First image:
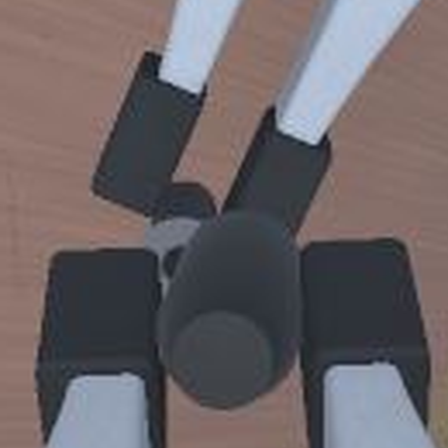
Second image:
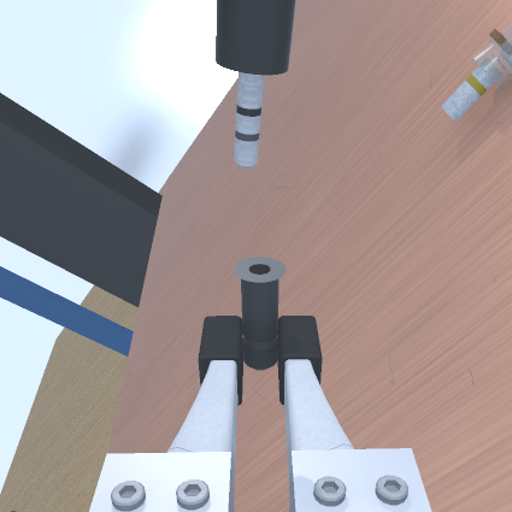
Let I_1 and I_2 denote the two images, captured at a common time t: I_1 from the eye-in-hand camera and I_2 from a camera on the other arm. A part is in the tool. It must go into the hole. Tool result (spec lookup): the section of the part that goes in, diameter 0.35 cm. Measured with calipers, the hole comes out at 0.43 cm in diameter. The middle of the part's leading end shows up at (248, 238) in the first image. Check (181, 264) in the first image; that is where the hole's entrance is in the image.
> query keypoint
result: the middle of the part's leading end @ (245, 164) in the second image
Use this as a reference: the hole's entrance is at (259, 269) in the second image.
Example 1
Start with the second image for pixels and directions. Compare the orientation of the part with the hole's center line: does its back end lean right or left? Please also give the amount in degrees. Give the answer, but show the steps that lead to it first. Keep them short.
Leading end at (245, 164)
20 mm back along its center line: (255, 13)
If it were straight, that would be at (241, 10)
The difference has a component of 14.2 px right
At about 7.76 px/mm, that's 14.2 / 7.76 = 1.8 mm
Its back end leans asin(1.8 / 20) = 5° that way, so its leading end points left
So: right, 5°

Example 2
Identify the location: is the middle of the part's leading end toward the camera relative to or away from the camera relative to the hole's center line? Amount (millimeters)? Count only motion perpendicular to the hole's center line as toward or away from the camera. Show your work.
The second image: leading end at (245, 164), hole at (259, 269)
The first image: leading end at (248, 238), hole at (181, 264)
Let g be the gap along the axis, d the offset away from the second image's camera, and s the offset to the right in the second image
s ≈ -2.2 mm
In the second image it looks 15.7 mm out along the axis: 0.88 g + 0.48 d + 0.01 s = 15.7
In the first image it looks -2.7 mm out along the axis: 0.29 g + 0.91 d - 0.31 s = -2.7
Solving: g = 24.1 mm, d = -11.4 mm
So: toward, 11.4 mm

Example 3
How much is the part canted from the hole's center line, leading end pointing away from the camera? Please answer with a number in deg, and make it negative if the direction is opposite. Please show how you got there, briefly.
If it were straight, the part would be seen about 71° from end-on
It's seen about 68° from end-on
Its back end leans 71 - 68 = 3° toward the camera, so its leading end points away from the camera
So: 3

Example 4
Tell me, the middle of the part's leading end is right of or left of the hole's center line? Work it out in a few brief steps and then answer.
Leading end at (245, 164), hole at (259, 269)
Gap along the axis ≈ 24.2 mm
Pushed straight in, it lands at (248, 300)
Its miss has a component of 11.8 px left
Scale that way ≈ 5.36 px/mm
Offset = 11.8 / 5.36 = 2.2 mm
So: left

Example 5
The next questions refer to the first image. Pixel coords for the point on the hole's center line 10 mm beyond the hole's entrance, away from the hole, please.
(180, 293)

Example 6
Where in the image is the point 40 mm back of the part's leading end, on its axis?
(223, 354)

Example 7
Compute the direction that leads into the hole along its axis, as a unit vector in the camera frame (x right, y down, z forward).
[-0.06, -0.35, 0.94]

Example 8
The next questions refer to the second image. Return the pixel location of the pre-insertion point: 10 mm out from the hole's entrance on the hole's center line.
(259, 221)

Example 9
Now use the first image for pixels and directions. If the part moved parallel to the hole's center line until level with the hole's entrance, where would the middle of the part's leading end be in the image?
(243, 175)
